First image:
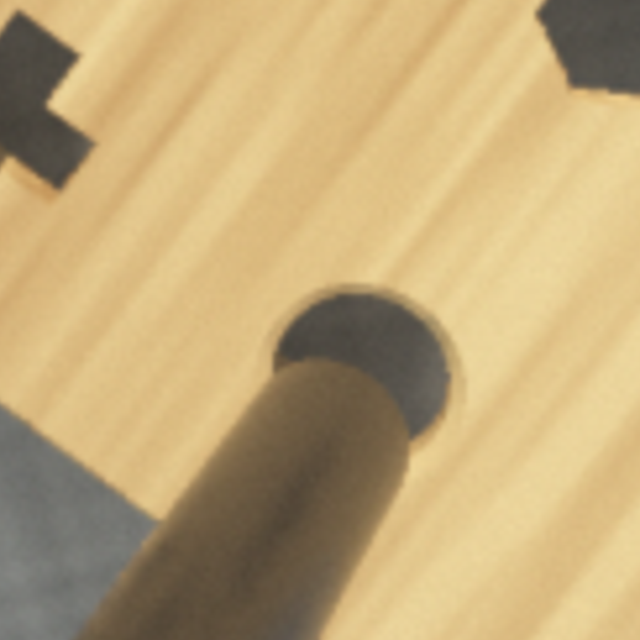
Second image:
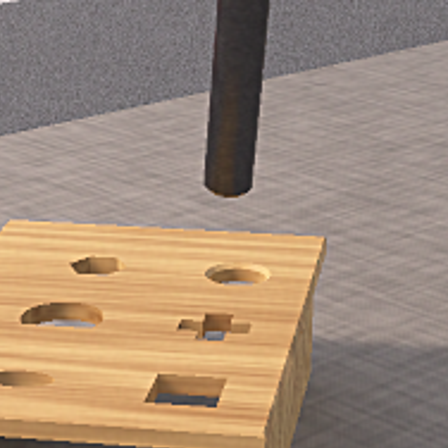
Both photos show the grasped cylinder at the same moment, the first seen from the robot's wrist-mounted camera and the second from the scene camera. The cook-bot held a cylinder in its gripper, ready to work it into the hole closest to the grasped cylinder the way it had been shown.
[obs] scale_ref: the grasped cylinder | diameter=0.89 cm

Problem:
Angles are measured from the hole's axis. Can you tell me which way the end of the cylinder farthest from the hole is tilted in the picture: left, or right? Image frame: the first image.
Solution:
Left
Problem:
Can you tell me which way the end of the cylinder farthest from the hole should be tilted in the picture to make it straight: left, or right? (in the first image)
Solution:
Right
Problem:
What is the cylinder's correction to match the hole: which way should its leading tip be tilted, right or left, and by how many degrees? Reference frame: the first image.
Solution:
Left, 10.7 degrees
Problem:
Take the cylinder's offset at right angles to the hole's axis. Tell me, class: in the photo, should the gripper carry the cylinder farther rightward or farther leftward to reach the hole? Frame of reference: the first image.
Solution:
It should carry it farther rightward.
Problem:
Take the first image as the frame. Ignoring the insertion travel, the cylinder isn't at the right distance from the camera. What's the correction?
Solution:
Move it farther from the camera.
